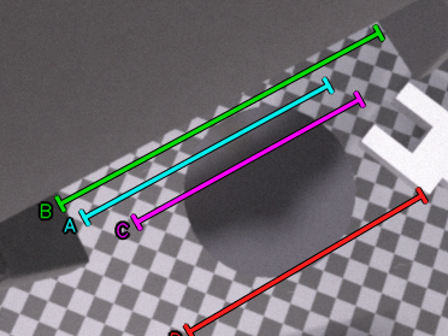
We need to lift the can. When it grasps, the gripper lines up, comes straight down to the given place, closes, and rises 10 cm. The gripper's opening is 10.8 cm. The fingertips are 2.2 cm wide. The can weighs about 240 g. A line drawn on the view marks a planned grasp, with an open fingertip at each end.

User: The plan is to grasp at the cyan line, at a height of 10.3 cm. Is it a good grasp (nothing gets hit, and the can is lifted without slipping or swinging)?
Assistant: No.
